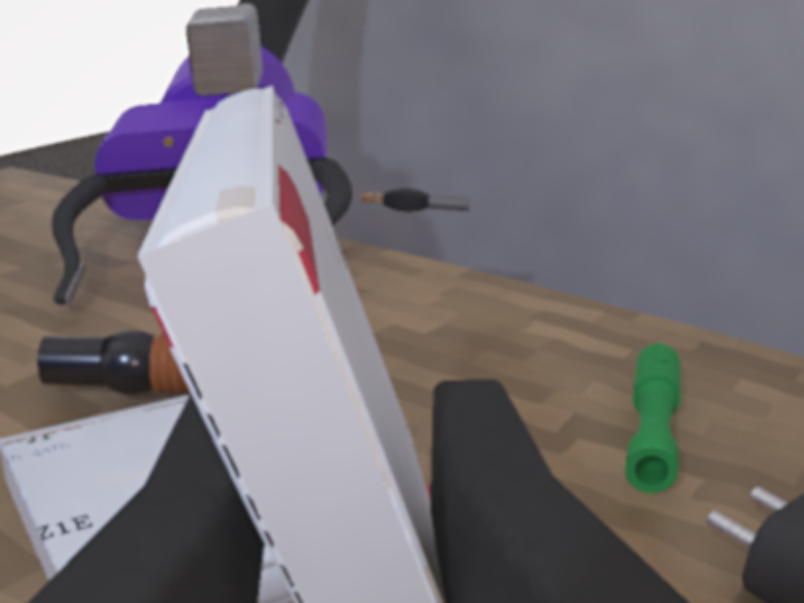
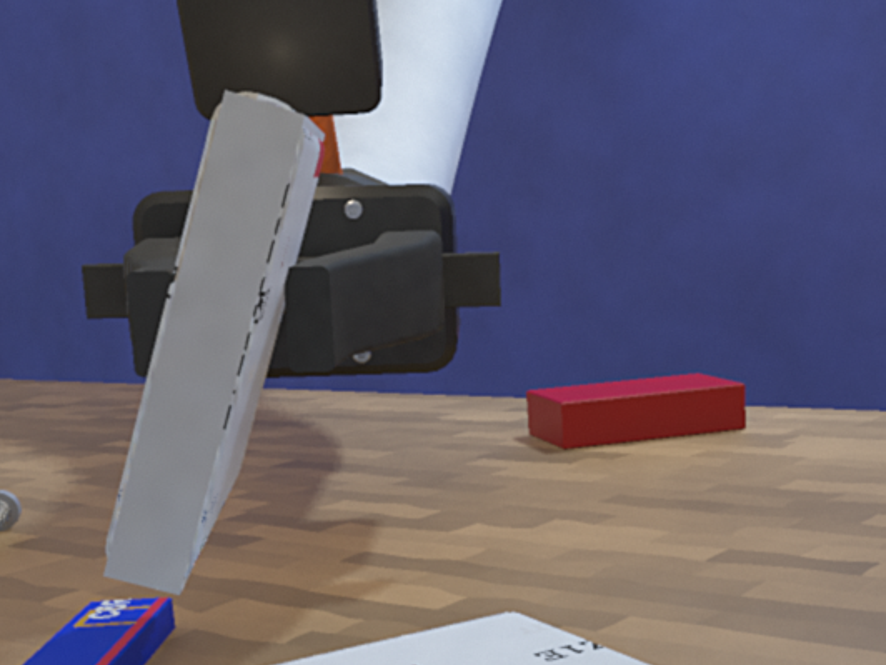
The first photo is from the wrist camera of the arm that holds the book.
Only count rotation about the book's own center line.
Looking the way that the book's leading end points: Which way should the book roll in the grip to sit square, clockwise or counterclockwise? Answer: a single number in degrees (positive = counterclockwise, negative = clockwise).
-19
